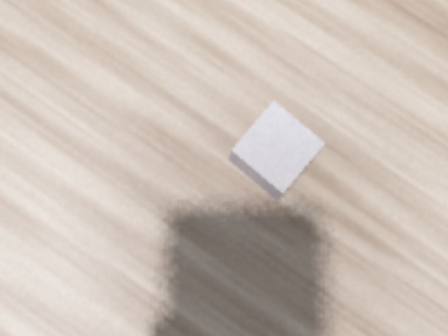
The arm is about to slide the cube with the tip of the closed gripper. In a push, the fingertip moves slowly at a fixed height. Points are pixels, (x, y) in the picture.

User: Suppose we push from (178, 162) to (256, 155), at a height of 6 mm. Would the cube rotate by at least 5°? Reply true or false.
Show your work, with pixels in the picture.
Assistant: In the picture, it goes mostly right.
The center of mass is at (275, 151).
The push's line passes through the center of mass.
Pushing right, through the center of mass, slides it with almost no turn.
Answer: false
